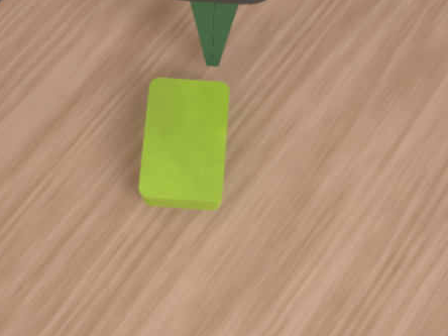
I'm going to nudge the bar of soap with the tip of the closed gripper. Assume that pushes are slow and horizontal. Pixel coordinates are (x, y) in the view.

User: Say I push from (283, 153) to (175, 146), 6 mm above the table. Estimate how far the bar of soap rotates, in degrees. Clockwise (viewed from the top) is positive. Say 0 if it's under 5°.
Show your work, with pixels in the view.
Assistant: In the view, it goes mostly left.
The center of mass is at (185, 144).
The push's line passes through the center of mass.
Pushing left, through the center of mass, slides it with almost no turn.
Answer: 0
